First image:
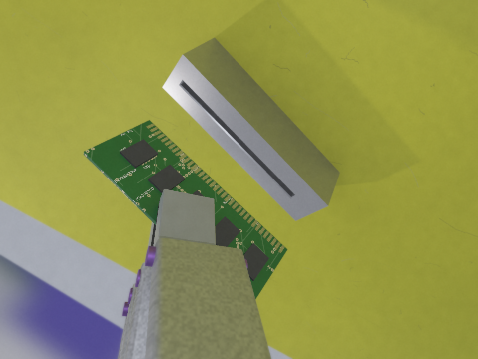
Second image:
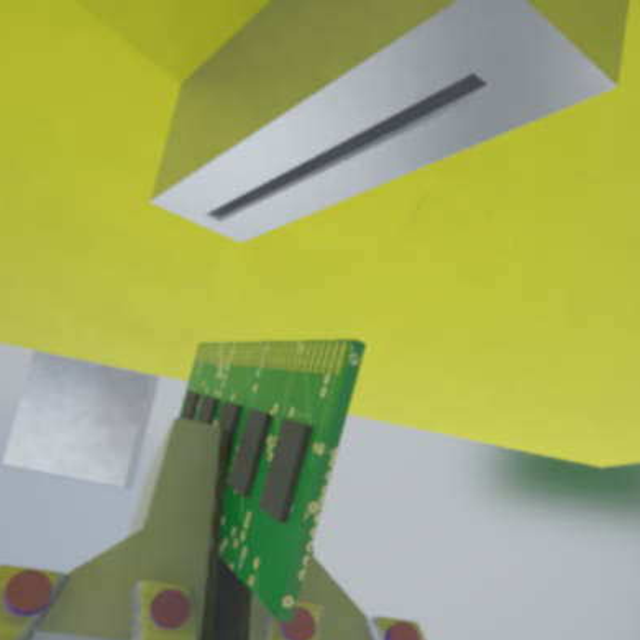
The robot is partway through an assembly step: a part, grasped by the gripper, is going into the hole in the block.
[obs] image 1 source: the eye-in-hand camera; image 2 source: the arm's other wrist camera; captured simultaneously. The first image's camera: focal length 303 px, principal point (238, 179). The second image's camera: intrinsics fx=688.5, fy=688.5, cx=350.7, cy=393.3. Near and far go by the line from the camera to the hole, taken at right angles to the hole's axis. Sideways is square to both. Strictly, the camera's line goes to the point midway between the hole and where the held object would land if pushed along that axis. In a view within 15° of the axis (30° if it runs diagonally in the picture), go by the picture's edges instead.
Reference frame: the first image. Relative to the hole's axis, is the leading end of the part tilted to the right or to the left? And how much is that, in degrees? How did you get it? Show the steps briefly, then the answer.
Leading end at (216, 183)
10 mm back along its center line: (200, 197)
If it were straight, that would be at (203, 199)
The difference has a component of 3.7 px to the left
At about 2.7 px/mm, that's 3.7 / 2.7 = 1.4 mm
Its back end leans asin(1.4 / 10) = 8° that way, so its leading end points to the right
Answer: right, 8 degrees
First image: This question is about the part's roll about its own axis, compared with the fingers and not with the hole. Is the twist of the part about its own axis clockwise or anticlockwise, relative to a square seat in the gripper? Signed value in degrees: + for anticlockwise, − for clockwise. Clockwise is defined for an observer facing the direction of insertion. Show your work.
Across its leading end, its midline runs from (152, 123) to (283, 247)
Square in the fingers, that would run from (151, 126) to (285, 245)
So it's rolled about 3° clockwise
Answer: -3
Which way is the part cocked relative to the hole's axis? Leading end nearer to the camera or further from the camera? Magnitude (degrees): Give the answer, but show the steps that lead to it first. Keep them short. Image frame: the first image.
If it were straight, the part would be seen about 50° from end-on
It's seen about 50° from end-on
Its back end leans 50 - 50 = 0°
Answer: 0 degrees
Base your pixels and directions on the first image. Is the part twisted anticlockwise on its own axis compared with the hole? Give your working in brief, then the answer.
Across its leading end, its midline runs from (152, 123) to (283, 247)
Matched to the hole, that would run from (157, 112) to (273, 252)
So it's rolled about 11° anticlockwise
Answer: yes
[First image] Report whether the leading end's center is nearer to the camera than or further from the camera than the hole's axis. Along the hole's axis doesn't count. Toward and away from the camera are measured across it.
nearer
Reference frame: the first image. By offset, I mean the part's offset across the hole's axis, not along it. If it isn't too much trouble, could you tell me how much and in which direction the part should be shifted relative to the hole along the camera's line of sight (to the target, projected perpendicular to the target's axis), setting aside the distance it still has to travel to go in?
4.3 mm away from the camera
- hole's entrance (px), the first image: (239, 142)
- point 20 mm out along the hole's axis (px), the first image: (219, 165)
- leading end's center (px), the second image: (256, 342)
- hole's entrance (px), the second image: (312, 167)
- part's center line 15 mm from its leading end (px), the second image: (230, 436)
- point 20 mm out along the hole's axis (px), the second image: (288, 277)
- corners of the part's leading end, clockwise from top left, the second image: (201, 341), (347, 338), (360, 342), (208, 344)
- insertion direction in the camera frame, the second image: [0.19, -0.97, 0.17]
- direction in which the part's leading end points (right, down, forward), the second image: [0.26, -0.96, 0.05]
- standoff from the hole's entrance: 33.0 mm
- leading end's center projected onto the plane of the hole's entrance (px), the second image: (300, 148)
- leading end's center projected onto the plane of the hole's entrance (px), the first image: (250, 142)
